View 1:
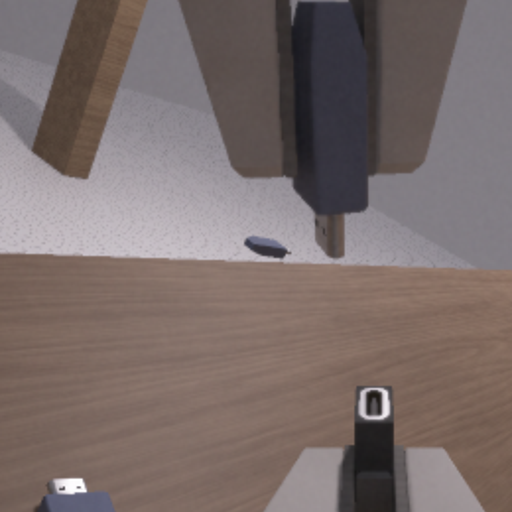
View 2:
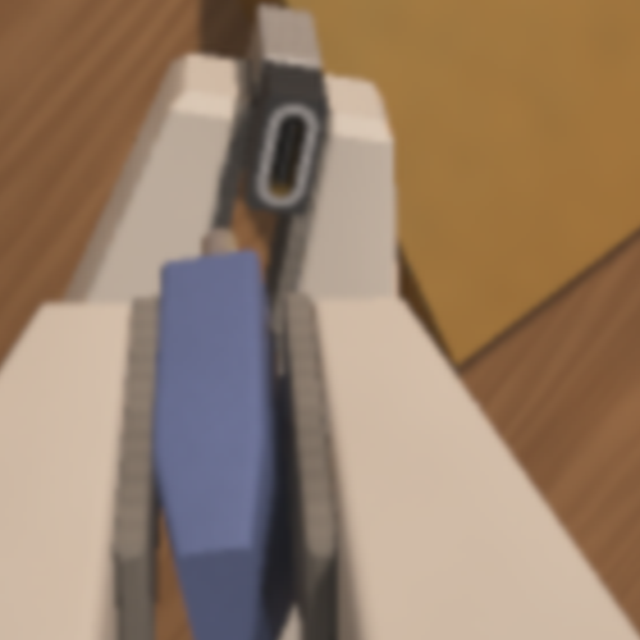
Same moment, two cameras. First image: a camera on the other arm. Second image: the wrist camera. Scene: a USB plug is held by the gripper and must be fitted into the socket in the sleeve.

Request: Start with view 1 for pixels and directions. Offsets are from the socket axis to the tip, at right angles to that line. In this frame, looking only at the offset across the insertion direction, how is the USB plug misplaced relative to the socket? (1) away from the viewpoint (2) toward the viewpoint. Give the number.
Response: 1

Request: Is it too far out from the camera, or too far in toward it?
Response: Too far out from the camera, 1 mm.

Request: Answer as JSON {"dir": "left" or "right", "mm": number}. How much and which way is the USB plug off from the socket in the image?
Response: {"dir": "left", "mm": 6}

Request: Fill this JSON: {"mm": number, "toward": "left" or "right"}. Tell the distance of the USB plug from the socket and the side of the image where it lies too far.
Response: {"mm": 6, "toward": "left"}

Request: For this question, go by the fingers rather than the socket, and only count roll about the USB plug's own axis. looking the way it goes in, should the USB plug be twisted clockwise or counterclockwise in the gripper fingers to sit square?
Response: clockwise

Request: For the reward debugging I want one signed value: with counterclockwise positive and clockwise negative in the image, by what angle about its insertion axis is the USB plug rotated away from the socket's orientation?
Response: 20°

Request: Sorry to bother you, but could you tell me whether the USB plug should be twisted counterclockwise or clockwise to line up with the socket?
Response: Clockwise

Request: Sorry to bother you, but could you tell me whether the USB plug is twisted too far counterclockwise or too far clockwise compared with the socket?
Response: Counterclockwise

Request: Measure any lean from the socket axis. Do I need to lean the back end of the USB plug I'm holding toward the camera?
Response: No.

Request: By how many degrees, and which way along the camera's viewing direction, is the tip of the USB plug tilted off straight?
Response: 6° away from the camera

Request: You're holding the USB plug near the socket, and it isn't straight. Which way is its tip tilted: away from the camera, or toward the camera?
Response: away
